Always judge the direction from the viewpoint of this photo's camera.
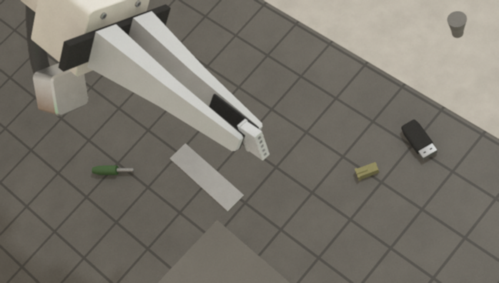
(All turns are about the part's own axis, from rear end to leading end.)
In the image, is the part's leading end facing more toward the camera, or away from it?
toward

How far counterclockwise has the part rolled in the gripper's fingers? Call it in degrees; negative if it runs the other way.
27
